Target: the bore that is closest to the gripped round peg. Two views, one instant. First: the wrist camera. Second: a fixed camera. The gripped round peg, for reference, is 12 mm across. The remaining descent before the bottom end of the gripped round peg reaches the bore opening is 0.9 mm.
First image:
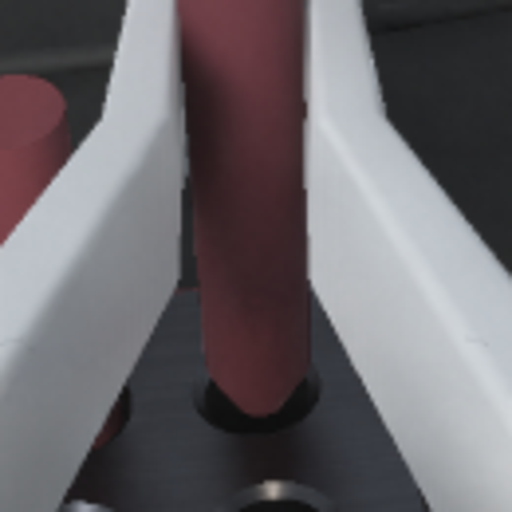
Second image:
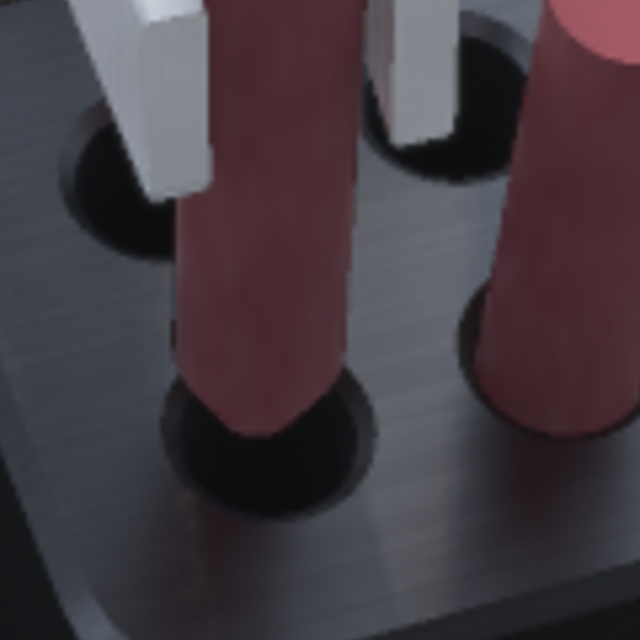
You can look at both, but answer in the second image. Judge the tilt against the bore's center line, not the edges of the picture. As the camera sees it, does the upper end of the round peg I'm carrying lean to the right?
No
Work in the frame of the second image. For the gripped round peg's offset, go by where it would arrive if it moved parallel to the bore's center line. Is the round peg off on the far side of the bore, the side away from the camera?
Yes
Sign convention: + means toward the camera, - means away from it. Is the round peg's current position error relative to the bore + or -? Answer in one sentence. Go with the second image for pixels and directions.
The error is -.
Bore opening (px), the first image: (256, 388)
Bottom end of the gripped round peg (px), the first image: (259, 396)
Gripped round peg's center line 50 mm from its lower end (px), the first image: (243, 70)
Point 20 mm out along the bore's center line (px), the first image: (242, 268)
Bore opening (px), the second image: (269, 429)
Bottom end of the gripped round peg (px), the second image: (256, 399)
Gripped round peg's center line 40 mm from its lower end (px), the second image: (270, 68)
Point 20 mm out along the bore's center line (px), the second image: (291, 277)
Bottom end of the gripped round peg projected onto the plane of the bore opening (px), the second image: (255, 406)
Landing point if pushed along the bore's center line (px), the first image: (260, 400)
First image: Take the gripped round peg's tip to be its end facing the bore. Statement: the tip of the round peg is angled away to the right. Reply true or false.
false
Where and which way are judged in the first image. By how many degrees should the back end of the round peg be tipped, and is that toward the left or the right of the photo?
2.1°, toward the left.
